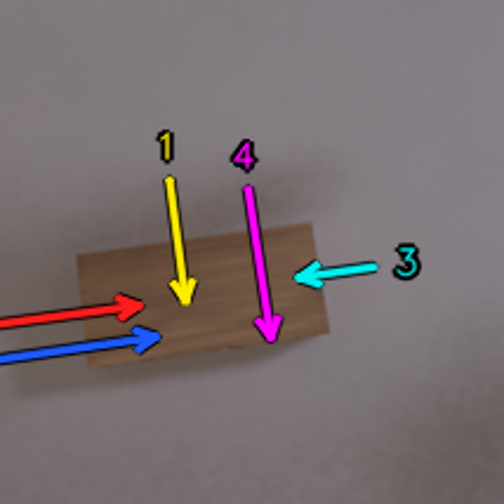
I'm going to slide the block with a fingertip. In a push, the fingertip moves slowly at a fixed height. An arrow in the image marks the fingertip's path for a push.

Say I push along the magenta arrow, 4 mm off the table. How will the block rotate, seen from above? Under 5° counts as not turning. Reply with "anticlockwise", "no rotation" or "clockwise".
clockwise
